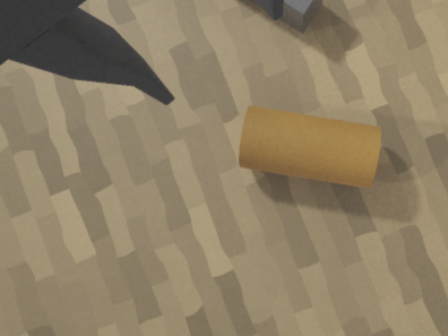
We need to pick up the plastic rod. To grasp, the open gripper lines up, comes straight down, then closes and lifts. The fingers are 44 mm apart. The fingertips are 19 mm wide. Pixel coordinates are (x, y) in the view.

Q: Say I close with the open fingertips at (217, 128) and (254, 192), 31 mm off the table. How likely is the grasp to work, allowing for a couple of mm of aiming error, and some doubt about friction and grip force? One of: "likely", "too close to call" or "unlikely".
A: unlikely
